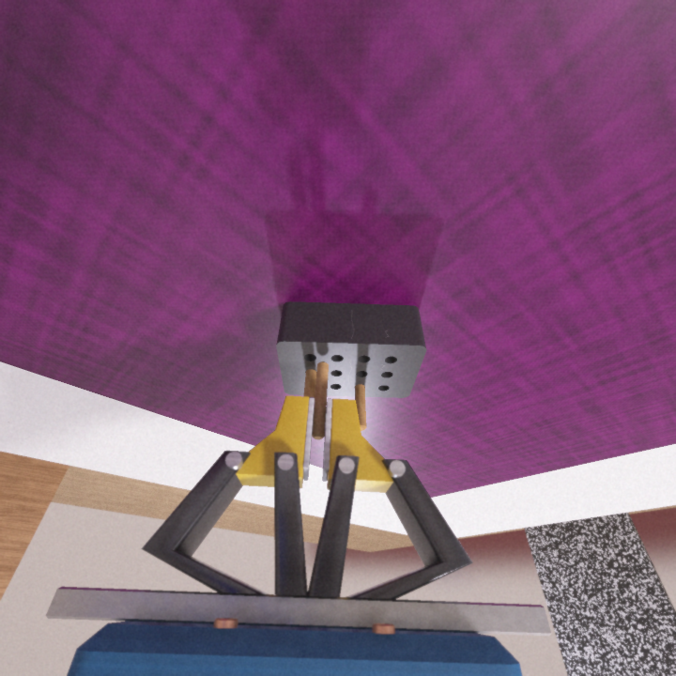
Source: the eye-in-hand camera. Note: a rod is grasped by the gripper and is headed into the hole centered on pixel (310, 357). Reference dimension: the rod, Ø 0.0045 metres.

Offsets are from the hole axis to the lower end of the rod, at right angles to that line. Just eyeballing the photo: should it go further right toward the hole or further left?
It should go further left.

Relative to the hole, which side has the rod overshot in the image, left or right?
Right

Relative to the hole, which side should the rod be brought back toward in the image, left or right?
Left
